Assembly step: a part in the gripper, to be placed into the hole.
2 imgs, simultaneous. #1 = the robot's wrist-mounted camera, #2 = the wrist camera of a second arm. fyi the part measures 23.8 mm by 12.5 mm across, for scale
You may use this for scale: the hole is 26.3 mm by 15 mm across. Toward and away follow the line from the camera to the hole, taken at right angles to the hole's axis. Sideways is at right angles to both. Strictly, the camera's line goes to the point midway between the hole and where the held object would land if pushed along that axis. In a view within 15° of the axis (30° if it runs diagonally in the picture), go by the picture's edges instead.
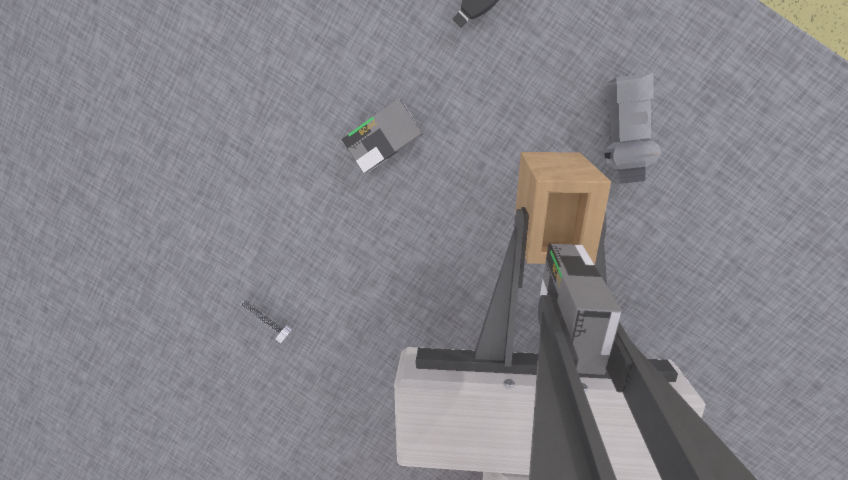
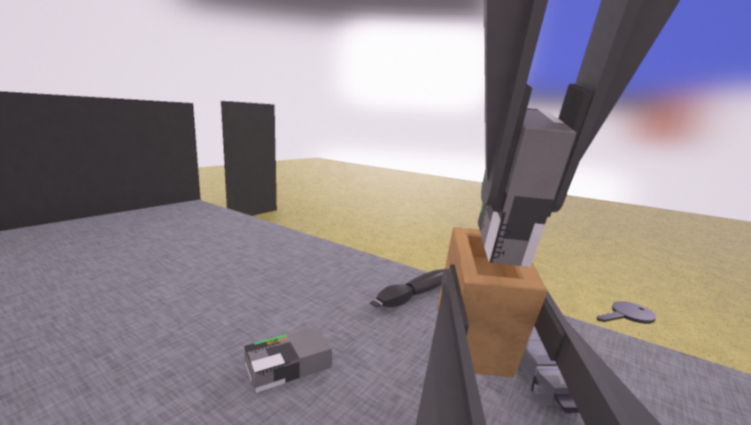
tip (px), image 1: (560,271)
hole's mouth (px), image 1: (564,224)
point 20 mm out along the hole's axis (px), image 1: (577,246)
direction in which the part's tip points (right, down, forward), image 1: [0.08, -0.43, 0.90]
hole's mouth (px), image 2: (491,253)
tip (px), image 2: (501,243)
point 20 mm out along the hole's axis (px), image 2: (504,208)
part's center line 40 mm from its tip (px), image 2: (534,125)
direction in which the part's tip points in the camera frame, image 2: [-0.06, 0.87, 0.49]
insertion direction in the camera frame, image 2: [-0.06, 0.87, 0.49]
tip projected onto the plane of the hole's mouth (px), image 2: (492,276)
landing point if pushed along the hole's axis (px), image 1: (552,254)

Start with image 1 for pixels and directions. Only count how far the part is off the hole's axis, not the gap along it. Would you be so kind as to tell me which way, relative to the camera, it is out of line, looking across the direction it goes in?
Away from the camera

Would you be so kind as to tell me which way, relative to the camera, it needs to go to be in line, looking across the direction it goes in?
Toward the camera

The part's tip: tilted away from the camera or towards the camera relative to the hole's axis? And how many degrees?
0 degrees

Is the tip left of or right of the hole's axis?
left

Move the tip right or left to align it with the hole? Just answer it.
right

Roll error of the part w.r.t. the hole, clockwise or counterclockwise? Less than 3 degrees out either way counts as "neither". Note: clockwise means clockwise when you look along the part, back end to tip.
neither
